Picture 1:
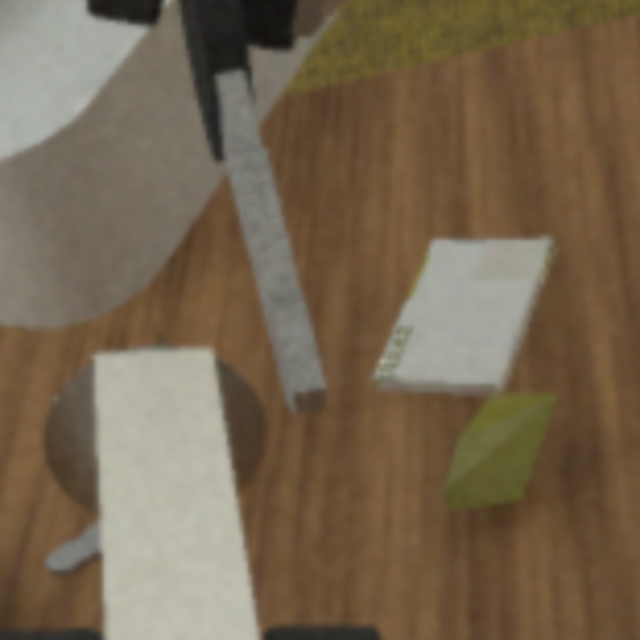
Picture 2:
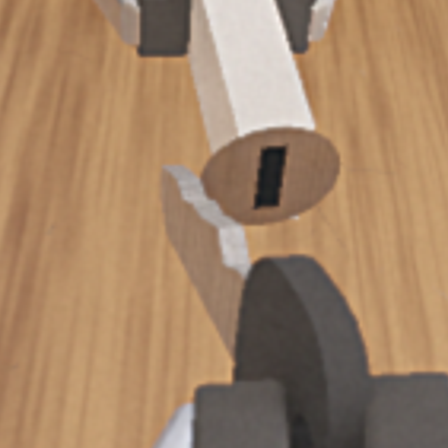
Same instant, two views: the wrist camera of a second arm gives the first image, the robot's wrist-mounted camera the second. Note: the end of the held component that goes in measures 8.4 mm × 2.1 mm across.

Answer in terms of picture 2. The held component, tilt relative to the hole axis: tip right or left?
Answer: left
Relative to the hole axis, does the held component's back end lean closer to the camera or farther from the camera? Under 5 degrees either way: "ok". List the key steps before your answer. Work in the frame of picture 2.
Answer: If it were straight, the held component would be seen about 48° from end-on
It's seen about 30° from end-on
Its back end leans 48 - 30 = 18° closer to the camera, so its tip points farther from the camera
So: closer
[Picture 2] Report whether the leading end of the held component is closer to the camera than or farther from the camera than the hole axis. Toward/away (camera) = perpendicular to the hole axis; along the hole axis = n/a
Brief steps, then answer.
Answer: Picture 2: tip at [171, 177], hole at [270, 177]
Picture 1: tip at [310, 401], hole at [155, 440]
Let g be the gap along the axis, d the offset away from picture 2's camera, and s the offset to the right in picture 2
s ≈ -9.3 mm
In picture 2 it looks -2.5 mm out along the axis: 0.76 g + 0.65 d + 0.04 s = -2.5
In picture 1 it looks 1.5 mm out along the axis: 0.6 g - 0.77 d + 0.22 s = 1.5
Solving: g = 0.7 mm, d = -4.1 mm
So: closer
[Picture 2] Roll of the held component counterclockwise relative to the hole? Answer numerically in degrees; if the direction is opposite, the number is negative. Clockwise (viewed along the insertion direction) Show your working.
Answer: Across its tip, its midline runs from [160, 177] to [181, 177]
Matched to the hole, that would run from [160, 179] to [181, 175]
So it's rolled about 7° clockwise
So: -7
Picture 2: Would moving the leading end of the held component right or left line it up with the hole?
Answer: right
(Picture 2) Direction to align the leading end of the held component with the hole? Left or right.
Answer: right
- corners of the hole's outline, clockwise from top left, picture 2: [260, 147], [288, 144], [278, 206], [252, 209]
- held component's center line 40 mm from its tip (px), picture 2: [321, 438]
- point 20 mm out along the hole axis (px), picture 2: [316, 343]
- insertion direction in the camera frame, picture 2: [-0.22, -0.79, 0.58]
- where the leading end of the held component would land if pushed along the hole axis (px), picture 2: [170, 172]
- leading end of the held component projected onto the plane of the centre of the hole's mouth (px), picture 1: [311, 406]
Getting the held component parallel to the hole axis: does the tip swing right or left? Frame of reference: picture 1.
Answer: left
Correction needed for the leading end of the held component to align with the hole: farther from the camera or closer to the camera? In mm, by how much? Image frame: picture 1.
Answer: farther, 0.5 mm
